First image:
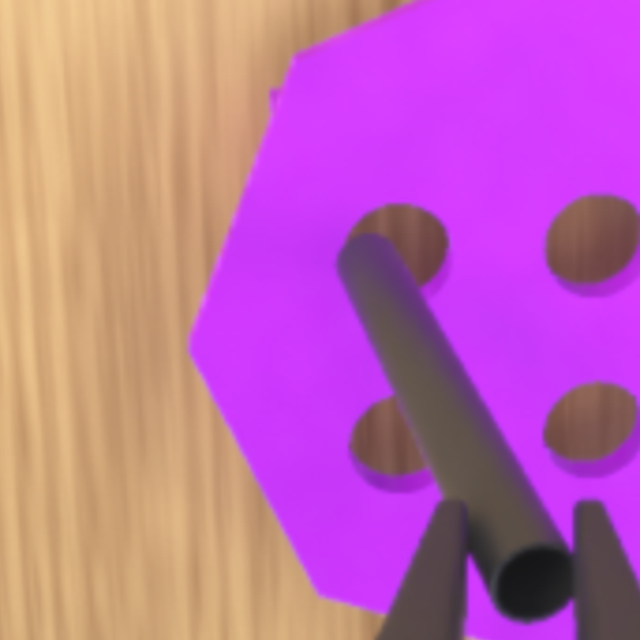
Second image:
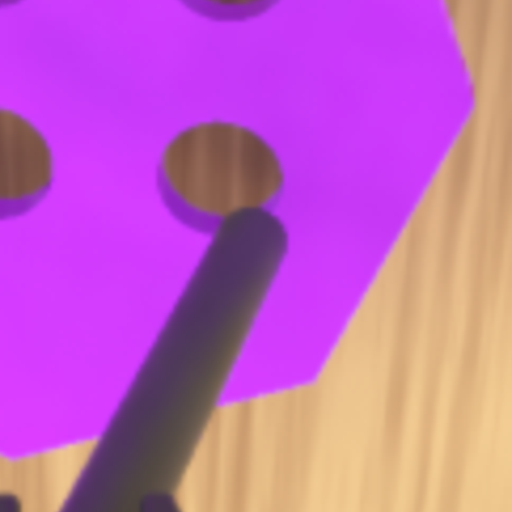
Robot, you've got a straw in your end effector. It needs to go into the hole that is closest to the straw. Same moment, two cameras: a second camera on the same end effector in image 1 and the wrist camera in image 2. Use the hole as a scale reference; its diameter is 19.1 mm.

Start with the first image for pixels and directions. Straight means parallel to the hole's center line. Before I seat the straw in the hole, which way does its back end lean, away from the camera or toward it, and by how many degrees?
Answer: Away from the camera, by 5 degrees.
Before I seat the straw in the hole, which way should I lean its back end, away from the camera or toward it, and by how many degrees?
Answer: Toward the camera, by 5 degrees.
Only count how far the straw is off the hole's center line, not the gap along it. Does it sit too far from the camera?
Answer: No.
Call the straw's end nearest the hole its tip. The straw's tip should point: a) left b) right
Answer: b
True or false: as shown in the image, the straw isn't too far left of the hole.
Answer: False
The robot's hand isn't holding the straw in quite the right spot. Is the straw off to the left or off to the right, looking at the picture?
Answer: It's off to the left.
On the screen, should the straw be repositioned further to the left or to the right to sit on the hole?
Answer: It should be repositioned further to the right.
